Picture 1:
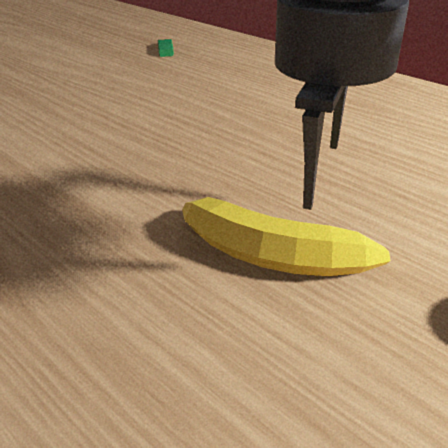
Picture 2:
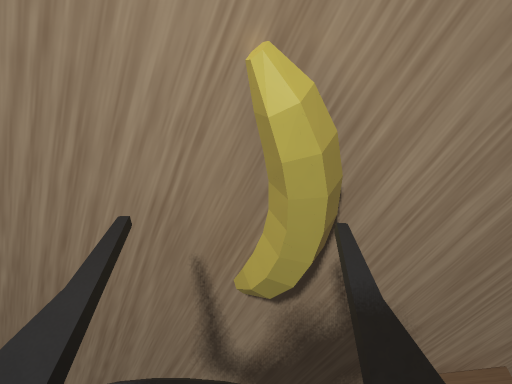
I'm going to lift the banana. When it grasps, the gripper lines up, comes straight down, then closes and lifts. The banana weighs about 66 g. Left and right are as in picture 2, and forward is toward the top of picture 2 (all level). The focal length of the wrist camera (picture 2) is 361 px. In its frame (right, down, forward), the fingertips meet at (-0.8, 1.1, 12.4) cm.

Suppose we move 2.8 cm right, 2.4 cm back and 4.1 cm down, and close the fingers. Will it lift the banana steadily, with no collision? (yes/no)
yes

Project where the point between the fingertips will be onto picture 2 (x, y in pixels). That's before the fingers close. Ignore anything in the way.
(301, 203)
